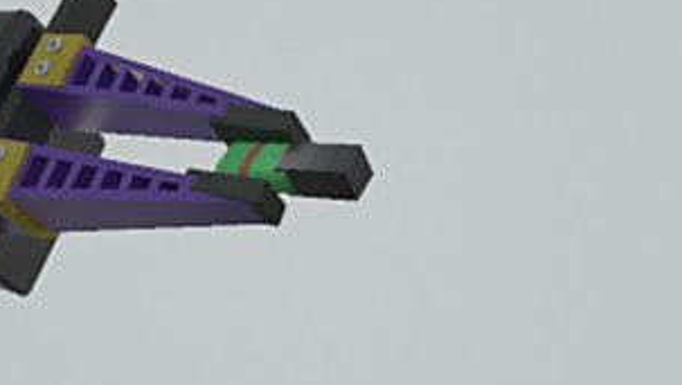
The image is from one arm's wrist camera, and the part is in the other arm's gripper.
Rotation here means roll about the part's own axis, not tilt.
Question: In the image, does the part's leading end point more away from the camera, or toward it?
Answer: Toward
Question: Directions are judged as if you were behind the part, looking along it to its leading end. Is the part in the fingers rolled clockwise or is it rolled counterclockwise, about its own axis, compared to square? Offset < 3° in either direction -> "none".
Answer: Counterclockwise
